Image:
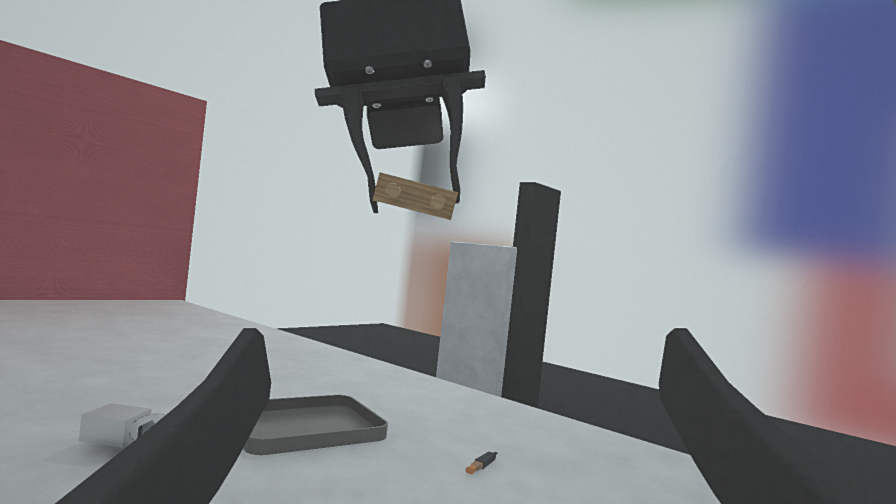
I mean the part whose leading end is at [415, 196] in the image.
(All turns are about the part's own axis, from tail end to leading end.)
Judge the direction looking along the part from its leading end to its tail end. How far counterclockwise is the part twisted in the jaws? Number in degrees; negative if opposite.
-21
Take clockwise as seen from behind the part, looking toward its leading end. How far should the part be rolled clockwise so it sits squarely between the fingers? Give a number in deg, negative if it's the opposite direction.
21
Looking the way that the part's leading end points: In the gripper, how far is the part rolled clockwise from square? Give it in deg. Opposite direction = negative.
-21
